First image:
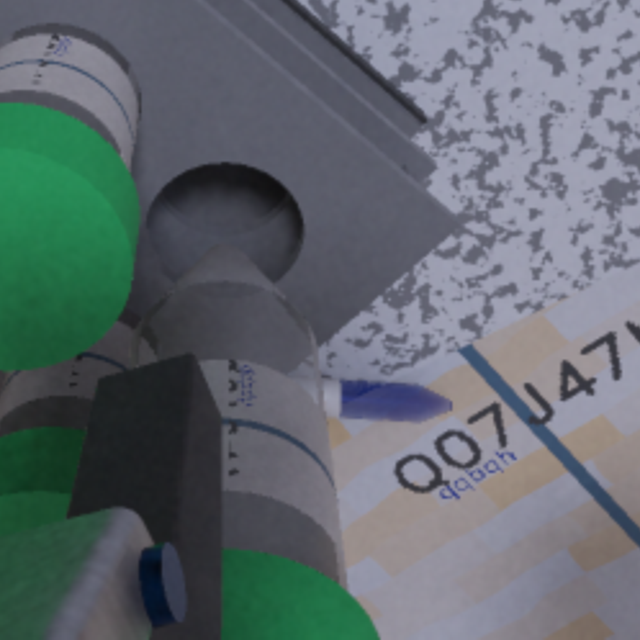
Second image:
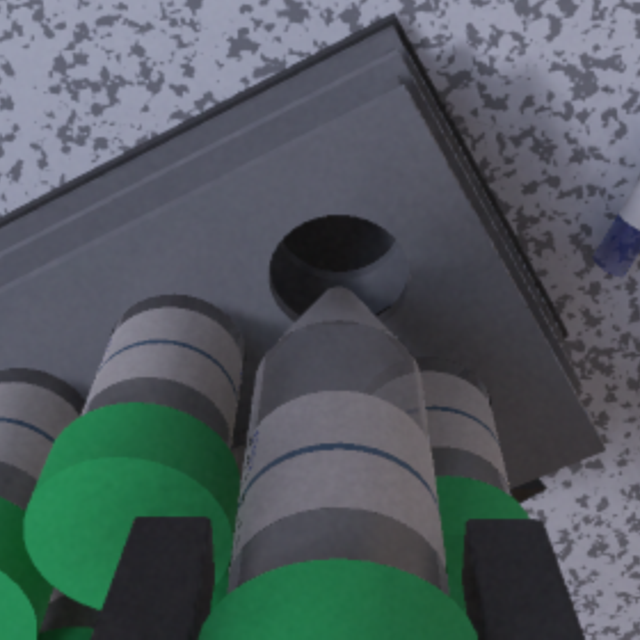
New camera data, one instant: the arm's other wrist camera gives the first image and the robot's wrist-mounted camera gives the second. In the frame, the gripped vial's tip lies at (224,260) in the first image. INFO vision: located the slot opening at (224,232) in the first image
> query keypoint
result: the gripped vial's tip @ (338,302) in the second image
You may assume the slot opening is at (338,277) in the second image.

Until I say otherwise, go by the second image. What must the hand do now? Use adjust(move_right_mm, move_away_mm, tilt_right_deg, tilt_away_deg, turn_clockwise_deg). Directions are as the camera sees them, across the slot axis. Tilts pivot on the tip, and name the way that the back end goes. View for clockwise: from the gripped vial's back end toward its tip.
adjust(0.1, 0.0, 0, 0, 0)
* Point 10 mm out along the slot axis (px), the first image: (224,268)
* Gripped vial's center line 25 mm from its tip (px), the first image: (223,370)
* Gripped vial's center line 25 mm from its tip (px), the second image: (338,400)
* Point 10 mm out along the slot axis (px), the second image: (338,309)
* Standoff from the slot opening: 8 mm
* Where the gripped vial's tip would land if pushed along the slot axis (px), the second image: (338,277)
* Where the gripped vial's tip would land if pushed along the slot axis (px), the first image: (224,232)
